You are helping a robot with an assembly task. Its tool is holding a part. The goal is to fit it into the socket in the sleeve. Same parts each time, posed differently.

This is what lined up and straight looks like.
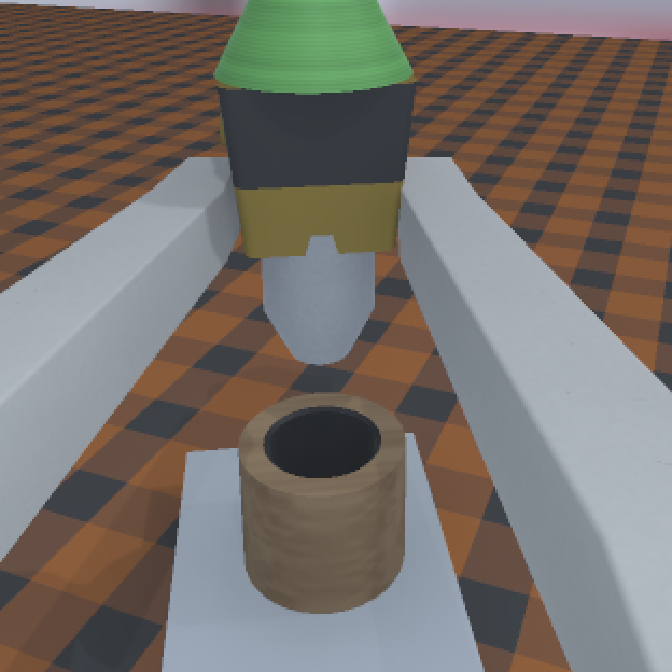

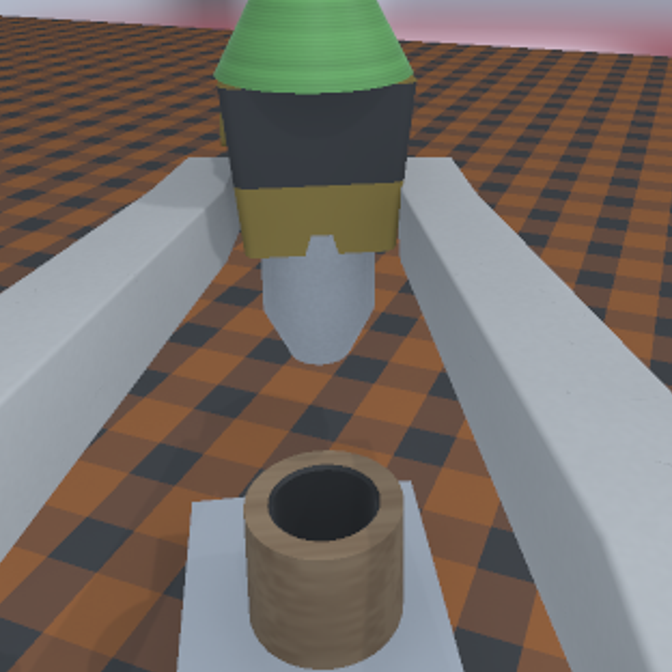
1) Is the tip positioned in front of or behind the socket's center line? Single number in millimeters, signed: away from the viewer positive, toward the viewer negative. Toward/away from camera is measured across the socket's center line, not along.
-2.2
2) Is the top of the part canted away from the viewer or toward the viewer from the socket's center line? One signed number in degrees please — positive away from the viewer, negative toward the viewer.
0

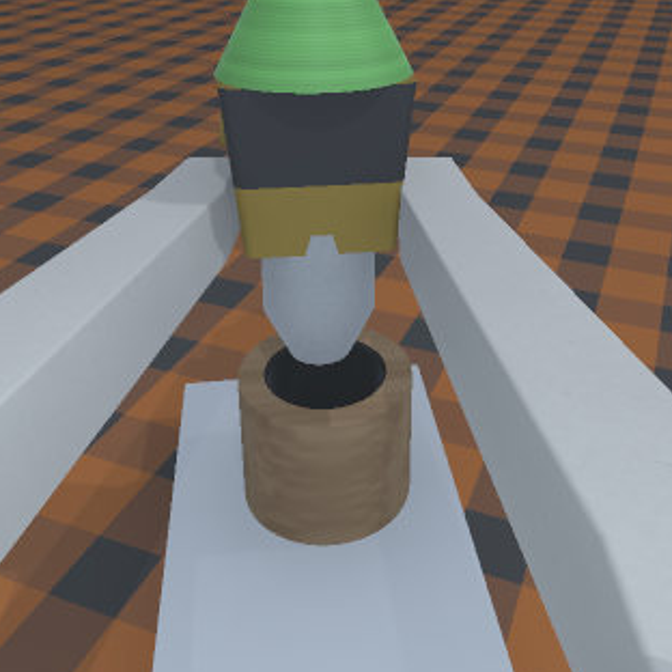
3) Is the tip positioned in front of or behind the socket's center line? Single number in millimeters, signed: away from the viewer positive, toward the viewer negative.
1.6
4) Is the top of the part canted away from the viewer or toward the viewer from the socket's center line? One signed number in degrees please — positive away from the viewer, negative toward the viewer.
4

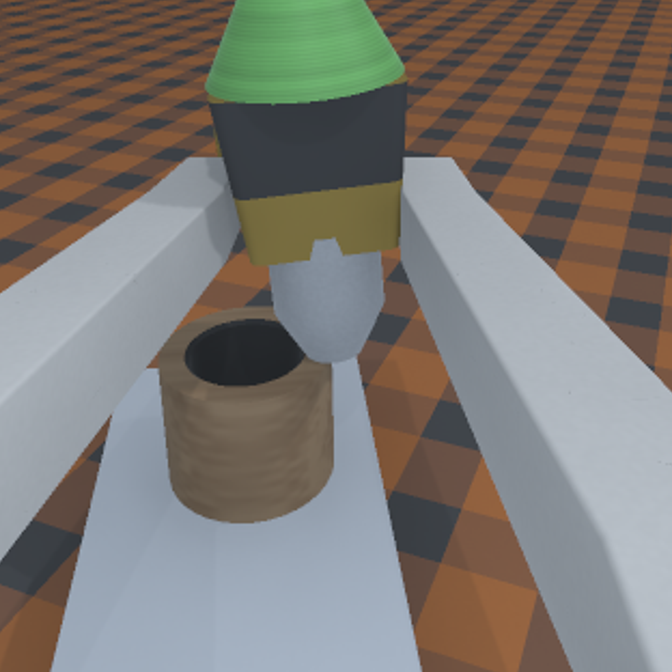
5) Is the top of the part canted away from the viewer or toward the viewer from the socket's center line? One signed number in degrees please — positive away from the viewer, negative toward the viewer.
1

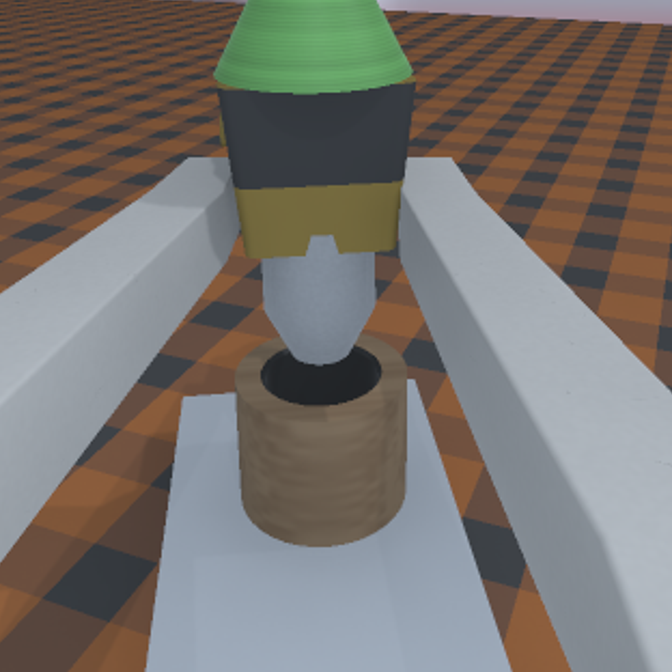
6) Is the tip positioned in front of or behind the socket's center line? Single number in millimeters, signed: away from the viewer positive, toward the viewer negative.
0.2
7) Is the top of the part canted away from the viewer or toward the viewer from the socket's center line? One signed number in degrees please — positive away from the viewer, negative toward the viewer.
0

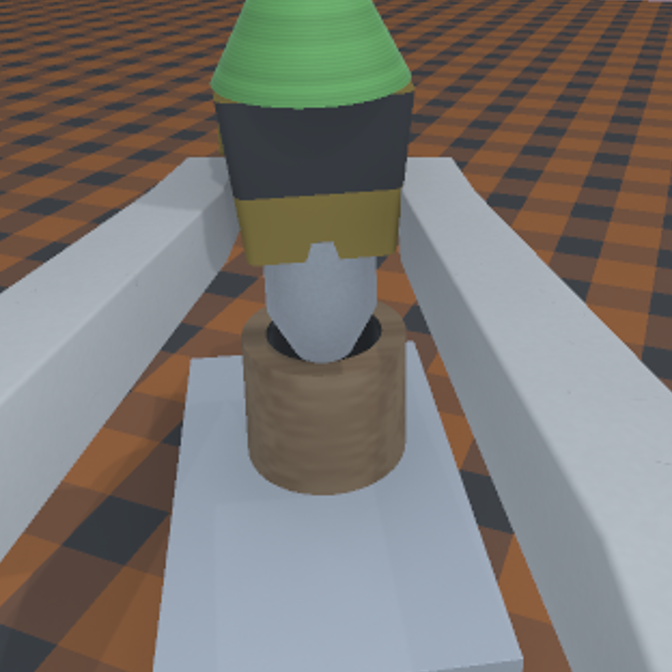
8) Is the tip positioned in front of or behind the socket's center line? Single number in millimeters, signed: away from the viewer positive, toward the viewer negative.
-5.4
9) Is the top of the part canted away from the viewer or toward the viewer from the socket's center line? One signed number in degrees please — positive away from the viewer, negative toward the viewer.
-3

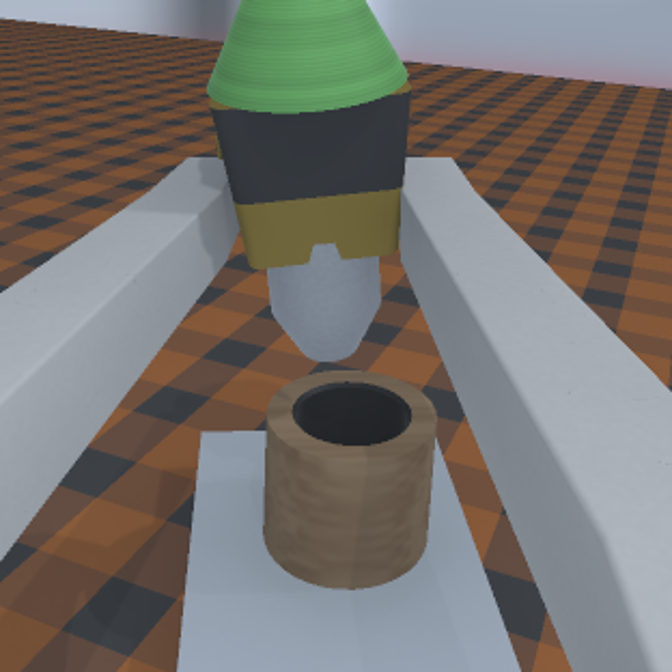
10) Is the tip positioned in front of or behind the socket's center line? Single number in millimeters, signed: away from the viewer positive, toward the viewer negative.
2.6
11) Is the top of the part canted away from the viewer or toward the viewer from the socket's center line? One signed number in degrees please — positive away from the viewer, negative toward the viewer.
-8
